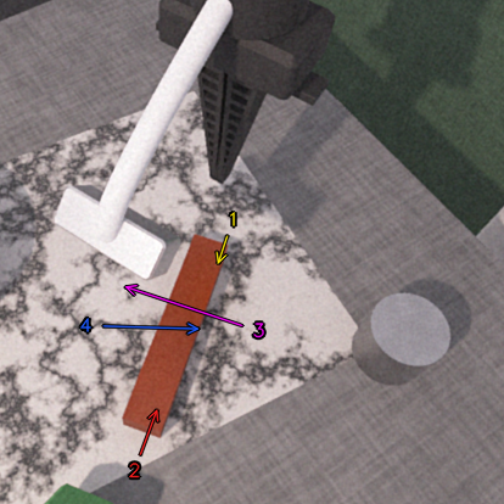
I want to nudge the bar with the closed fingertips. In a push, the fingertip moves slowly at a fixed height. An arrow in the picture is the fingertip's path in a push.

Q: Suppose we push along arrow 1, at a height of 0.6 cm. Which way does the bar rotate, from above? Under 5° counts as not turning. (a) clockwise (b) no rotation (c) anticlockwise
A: b
